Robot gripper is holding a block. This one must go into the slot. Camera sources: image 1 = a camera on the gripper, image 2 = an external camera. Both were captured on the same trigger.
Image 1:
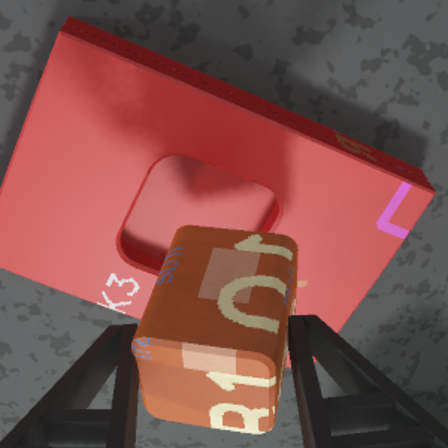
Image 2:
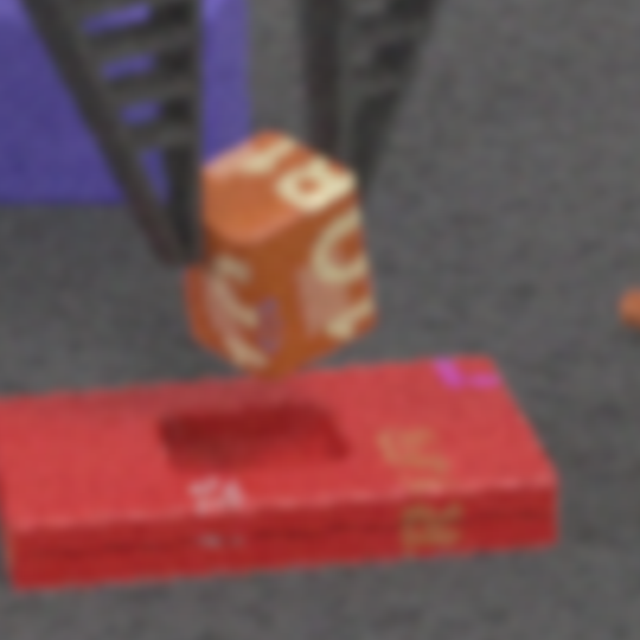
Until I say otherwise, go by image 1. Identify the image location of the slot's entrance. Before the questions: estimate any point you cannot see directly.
(198, 228)
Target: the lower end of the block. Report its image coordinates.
(237, 271)
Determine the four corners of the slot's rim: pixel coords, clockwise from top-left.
(163, 147), (290, 198), (229, 298), (111, 255)
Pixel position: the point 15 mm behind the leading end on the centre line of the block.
(214, 354)
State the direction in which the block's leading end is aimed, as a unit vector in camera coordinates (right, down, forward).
[0.24, -0.54, 0.81]
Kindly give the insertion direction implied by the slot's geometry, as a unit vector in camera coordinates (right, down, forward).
[-0.01, -0.42, 0.91]
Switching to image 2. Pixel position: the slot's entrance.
(252, 437)
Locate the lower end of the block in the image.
(284, 330)
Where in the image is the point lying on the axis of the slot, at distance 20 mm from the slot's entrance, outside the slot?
(247, 279)
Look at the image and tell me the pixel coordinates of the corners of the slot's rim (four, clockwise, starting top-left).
(154, 414), (327, 399), (354, 461), (174, 476)
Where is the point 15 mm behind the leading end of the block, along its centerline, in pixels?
(265, 226)
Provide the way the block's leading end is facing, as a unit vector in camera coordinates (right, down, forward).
[0.25, 0.75, 0.61]
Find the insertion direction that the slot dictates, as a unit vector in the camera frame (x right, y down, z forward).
[0.10, 0.91, 0.41]
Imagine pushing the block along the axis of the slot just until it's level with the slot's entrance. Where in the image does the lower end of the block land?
(287, 426)
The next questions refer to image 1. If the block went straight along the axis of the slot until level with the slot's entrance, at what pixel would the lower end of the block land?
(232, 225)
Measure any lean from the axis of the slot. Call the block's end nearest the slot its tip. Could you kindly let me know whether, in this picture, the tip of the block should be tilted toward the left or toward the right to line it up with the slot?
The tip should be tilted toward the left.
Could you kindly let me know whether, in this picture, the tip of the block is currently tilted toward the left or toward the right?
The tip is tilted toward the right.
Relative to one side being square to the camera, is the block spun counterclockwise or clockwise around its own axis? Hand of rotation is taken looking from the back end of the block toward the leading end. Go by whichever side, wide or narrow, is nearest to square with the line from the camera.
Counterclockwise
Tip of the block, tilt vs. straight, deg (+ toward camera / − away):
8°
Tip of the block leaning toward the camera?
Yes
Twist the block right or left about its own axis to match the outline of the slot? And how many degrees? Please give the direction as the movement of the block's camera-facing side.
28° right
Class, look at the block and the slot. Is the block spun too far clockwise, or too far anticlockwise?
anticlockwise
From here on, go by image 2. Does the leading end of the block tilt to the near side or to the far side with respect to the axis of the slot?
Far side
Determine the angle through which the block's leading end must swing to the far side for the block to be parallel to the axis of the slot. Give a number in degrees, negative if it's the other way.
-15
